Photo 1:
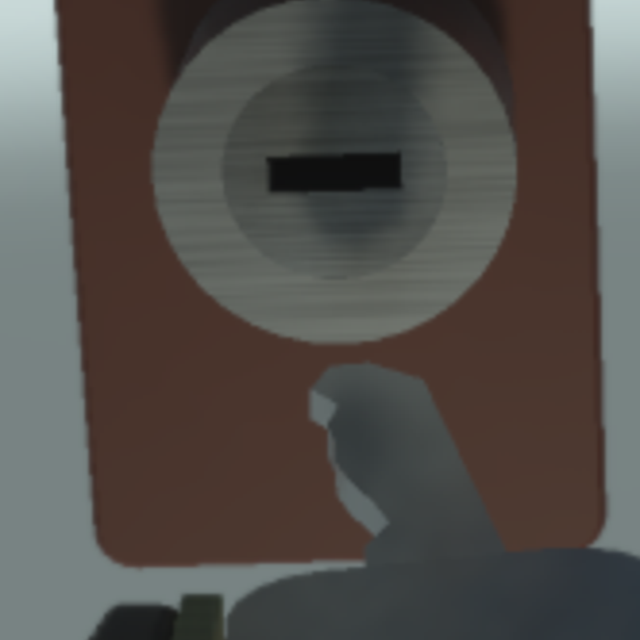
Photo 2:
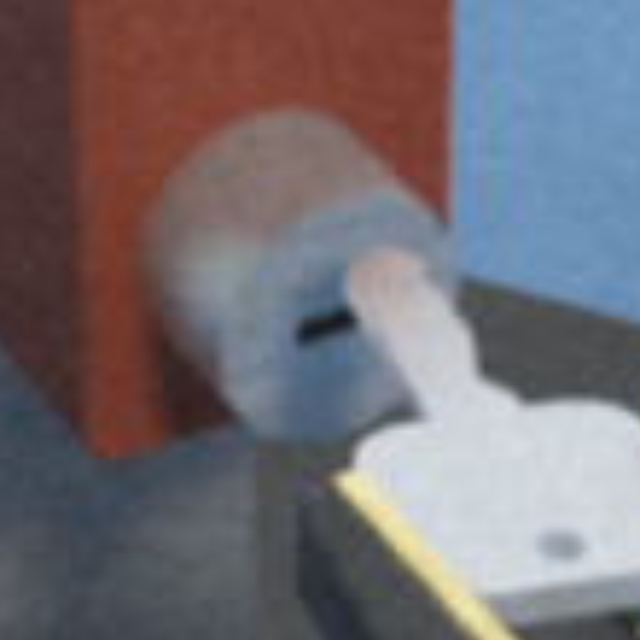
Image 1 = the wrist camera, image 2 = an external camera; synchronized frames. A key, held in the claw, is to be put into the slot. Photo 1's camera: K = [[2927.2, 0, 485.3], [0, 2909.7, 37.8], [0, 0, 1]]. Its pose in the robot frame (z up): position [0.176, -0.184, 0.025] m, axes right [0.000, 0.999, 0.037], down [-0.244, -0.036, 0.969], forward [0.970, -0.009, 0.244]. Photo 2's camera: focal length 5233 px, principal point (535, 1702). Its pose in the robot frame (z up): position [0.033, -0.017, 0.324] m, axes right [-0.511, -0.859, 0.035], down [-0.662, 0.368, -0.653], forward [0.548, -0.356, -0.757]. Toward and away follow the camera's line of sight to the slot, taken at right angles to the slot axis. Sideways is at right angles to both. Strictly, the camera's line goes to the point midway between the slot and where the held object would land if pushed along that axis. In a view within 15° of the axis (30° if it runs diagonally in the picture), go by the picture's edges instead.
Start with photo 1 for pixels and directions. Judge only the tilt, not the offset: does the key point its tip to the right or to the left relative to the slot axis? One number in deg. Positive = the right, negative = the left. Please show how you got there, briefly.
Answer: Tip at (349, 379)
30 mm back along its center line: (455, 626)
If it were straight, that would be at (321, 598)
The difference has a component of 136.8 px to the right
At about 20.42 px/mm, that's 136.8 / 20.42 = 6.7 mm
Its rear end leans asin(6.7 / 30) = 13° that way, so its tip points to the left
=> -13
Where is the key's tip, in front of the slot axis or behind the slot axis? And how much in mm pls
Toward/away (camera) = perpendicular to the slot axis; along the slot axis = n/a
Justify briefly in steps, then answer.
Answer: Photo 1: tip at (349, 379), slot at (334, 172)
Photo 2: tip at (380, 258), slot at (340, 320)
Let g be the gap along the axis, d the offset away from photo 1's camera, and s the offset to the right in photo 1
s ≈ 2.7 mm
In photo 1 it looks 11.8 mm out along the axis: 0.29 g + 0.96 d - 0.02 s = 11.8
In photo 2 it looks -1.2 mm out along the axis: 0.7 g - 0.49 d - 0.52 s = -1.2
Solving: g = 7.4 mm, d = 10.1 mm
=> behind, 10.1 mm
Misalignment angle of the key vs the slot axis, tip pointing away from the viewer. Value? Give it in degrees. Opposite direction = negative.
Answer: -2
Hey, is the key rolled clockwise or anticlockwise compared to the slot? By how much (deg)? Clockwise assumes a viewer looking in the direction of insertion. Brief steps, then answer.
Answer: Across its tip, its midline runs from (330, 380) to (368, 377)
Matched to the slot, that would run from (330, 381) to (368, 376)
So it's rolled about 2° clockwise
=> clockwise, 2°
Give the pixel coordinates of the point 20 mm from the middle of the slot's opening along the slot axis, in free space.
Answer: (315, 280)
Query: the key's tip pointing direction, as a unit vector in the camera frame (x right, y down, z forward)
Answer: [-0.22, -0.30, 0.93]
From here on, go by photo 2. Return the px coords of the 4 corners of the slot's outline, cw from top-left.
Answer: (296, 322), (384, 294), (383, 319), (296, 347)
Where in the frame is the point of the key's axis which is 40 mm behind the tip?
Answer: (542, 532)
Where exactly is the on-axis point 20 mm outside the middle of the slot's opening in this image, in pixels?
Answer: (465, 454)
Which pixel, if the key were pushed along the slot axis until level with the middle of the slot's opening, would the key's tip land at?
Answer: (333, 209)
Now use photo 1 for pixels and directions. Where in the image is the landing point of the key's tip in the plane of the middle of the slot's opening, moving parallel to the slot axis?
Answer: (354, 335)
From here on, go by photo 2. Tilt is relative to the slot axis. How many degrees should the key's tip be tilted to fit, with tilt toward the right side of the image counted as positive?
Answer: -8°
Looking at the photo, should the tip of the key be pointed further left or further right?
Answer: It should be pointed further left.
